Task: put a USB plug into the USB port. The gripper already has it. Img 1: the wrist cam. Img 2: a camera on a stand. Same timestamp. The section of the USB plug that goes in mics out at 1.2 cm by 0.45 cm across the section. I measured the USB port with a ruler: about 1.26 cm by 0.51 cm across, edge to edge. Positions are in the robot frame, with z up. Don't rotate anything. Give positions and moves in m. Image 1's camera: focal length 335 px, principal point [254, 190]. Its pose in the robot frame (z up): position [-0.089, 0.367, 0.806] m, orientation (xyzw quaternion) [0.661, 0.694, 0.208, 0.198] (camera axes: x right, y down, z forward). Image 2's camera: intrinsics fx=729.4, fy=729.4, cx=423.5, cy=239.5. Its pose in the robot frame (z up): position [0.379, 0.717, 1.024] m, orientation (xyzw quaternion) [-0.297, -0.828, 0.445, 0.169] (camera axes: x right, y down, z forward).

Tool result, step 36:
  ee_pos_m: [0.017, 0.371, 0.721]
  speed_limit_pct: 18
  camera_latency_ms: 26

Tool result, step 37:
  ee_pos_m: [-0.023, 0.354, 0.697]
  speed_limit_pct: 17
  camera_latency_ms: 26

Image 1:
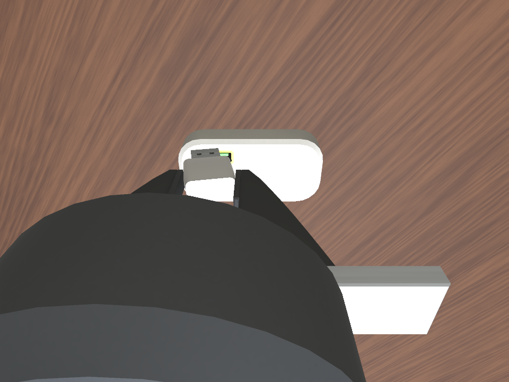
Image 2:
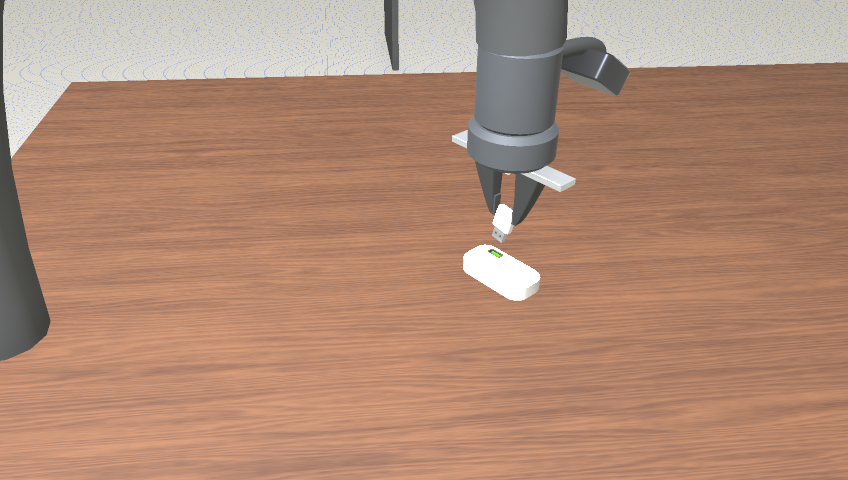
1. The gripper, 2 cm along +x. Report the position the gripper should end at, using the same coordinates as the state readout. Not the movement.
[-0.003, 0.354, 0.697]
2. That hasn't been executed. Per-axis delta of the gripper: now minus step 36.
[-0.040, -0.017, -0.024]
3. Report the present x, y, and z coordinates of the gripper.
[-0.023, 0.354, 0.697]
